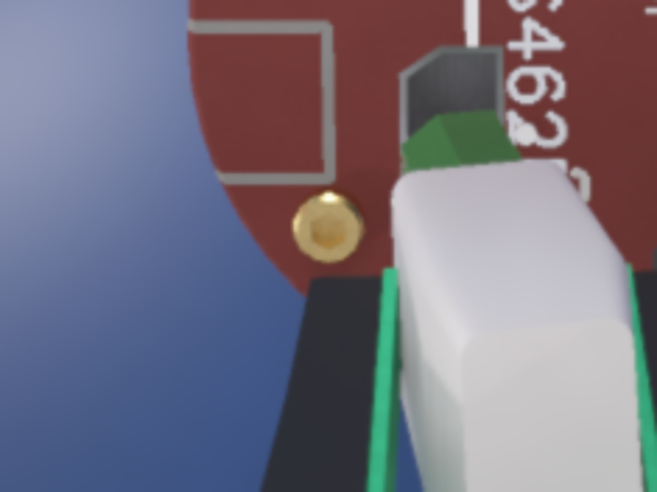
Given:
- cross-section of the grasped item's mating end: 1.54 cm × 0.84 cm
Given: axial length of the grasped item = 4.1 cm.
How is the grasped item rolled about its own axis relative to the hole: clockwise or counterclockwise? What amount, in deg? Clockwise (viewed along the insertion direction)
1.3° counterclockwise
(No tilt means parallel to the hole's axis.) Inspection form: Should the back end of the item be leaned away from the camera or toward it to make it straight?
The back end should be leaned 9.3° away from the camera.
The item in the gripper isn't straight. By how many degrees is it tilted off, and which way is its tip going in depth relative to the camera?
9.3°, tip away from the camera
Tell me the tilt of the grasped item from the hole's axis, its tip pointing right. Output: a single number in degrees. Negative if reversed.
-9.3
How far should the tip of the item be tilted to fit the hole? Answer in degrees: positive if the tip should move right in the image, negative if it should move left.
+9.3°
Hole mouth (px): (452, 132)
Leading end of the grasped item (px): (450, 203)
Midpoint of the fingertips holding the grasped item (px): (508, 307)
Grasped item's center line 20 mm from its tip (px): (490, 298)
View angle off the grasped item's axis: 20.8°
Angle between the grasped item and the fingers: 21.0°
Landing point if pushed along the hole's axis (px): (452, 134)
